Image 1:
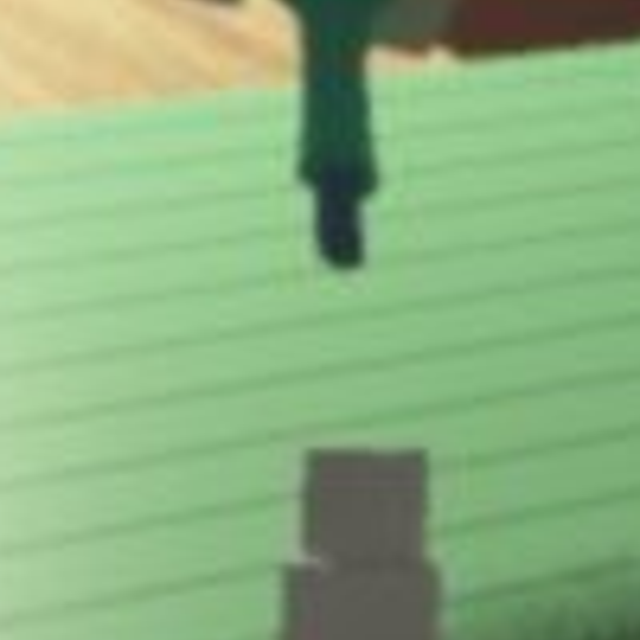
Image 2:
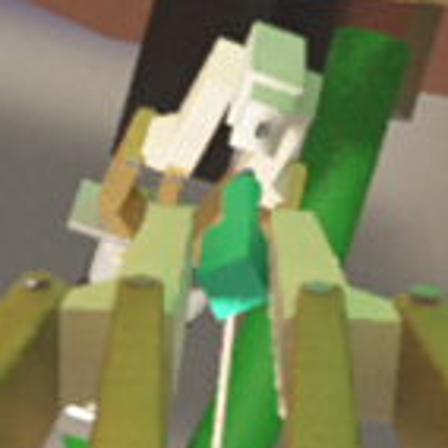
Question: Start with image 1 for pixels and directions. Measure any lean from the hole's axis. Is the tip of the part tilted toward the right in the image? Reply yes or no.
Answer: yes
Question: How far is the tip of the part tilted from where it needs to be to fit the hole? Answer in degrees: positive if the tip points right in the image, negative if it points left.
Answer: +3°
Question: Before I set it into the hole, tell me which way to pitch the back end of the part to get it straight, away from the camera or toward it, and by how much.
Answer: Toward the camera by 13°
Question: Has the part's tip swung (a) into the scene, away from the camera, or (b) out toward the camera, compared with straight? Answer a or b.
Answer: b
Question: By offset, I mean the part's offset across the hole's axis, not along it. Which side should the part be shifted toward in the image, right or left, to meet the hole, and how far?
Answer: Right, 3.7 mm
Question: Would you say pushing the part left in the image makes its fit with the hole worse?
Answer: Yes
